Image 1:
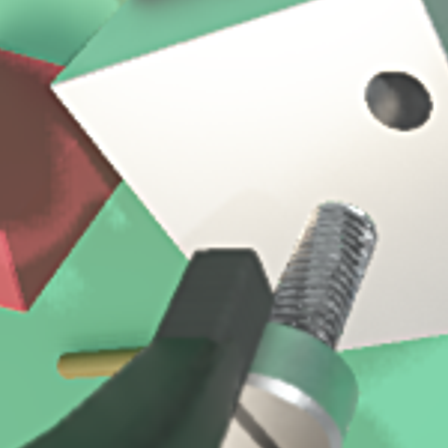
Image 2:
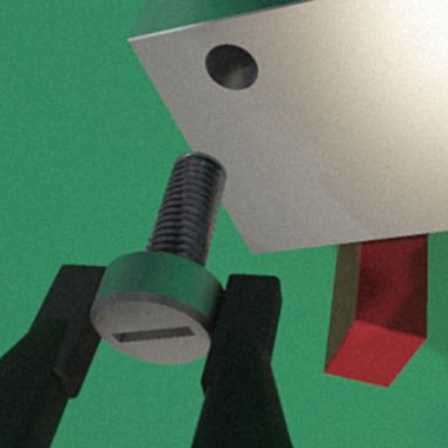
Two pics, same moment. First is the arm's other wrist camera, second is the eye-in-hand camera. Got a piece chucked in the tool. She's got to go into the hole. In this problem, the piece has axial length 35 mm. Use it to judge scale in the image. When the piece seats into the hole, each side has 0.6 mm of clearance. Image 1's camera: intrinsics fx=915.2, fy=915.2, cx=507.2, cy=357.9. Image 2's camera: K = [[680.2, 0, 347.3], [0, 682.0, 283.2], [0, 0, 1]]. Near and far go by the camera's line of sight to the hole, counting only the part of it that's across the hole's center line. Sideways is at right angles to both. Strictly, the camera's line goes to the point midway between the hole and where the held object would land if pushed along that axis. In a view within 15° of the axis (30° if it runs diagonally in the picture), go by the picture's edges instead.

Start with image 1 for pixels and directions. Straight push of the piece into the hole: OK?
Yes. It's lined up and straight, so guide it straight in.
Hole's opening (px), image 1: [398, 101]
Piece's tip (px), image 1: [344, 227]
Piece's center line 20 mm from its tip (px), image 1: [299, 333]
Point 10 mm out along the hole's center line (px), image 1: [382, 137]
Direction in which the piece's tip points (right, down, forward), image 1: [0.16, -0.74, 0.65]
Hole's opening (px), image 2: [231, 67]
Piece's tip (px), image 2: [201, 171]
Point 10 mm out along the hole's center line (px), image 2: [222, 97]
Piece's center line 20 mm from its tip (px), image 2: [176, 255]
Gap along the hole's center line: 31.4 mm
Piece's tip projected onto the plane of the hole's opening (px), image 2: [232, 67]
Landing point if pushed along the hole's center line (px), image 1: [398, 102]
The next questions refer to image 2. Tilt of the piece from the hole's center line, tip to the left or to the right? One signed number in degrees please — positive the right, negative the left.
-0.4
